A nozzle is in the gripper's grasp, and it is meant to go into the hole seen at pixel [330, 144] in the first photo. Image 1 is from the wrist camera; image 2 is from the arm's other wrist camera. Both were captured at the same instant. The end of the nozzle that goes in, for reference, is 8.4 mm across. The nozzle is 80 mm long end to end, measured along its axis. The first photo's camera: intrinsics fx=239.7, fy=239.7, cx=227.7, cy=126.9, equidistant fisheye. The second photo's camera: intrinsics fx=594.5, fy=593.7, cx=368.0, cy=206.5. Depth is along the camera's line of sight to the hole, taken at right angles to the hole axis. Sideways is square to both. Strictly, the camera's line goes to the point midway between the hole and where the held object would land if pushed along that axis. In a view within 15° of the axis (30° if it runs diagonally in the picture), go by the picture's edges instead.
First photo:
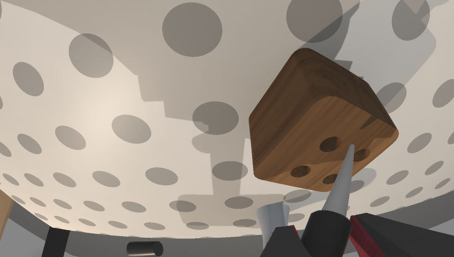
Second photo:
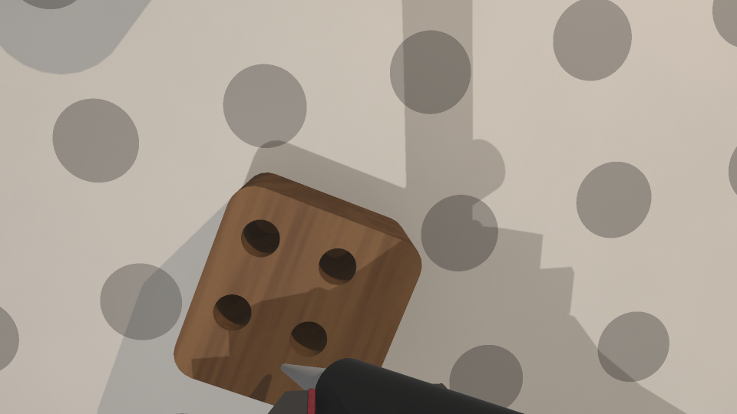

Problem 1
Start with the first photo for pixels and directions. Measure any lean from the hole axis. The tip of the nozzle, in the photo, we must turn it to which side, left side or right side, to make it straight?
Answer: left
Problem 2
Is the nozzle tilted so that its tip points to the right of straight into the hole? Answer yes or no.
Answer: yes
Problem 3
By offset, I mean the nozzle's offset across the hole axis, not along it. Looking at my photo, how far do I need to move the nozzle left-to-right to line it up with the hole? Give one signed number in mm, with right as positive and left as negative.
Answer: -7.4 mm
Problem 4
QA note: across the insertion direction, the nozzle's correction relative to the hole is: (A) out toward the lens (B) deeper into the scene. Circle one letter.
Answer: B
